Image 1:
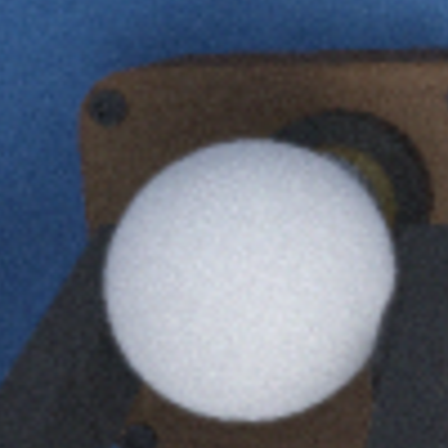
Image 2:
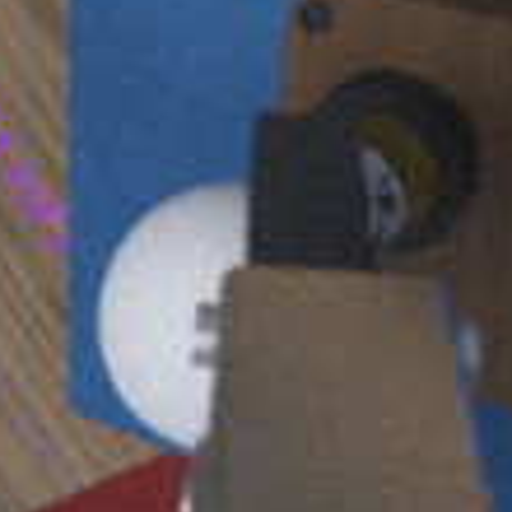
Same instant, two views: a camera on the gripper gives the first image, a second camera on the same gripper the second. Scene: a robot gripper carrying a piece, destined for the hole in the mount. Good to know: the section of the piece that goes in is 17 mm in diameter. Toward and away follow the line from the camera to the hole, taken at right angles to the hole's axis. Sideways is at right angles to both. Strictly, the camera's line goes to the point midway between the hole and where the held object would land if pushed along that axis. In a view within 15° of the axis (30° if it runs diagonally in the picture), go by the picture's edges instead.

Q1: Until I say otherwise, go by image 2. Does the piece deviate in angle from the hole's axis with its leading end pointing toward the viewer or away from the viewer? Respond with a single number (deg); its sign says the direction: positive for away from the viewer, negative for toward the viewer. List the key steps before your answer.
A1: If it were straight, the piece would be seen about 35° from end-on
It's seen about 34° from end-on
Its rear end leans 35 - 34 = 1° toward the viewer, so its leading end points away from the viewer
=> 1
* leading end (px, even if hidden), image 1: (321, 211)
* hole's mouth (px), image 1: (334, 206)
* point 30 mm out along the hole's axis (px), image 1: (276, 257)
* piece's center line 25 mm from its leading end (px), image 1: (278, 255)
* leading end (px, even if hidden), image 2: (350, 192)
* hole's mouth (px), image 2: (378, 171)
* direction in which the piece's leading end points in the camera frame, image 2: [0.42, -0.25, 0.87]
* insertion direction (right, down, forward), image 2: [0.43, -0.29, 0.86]
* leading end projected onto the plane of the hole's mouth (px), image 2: (372, 168)
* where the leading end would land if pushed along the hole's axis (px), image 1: (335, 199)
